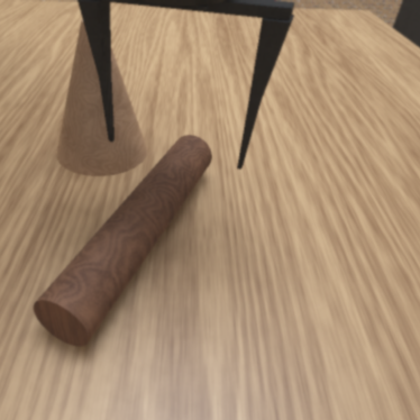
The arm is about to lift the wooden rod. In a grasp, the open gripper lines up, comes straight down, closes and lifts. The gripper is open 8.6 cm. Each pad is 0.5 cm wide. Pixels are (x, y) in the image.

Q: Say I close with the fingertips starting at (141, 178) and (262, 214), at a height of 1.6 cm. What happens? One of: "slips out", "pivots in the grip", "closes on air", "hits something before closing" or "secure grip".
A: secure grip
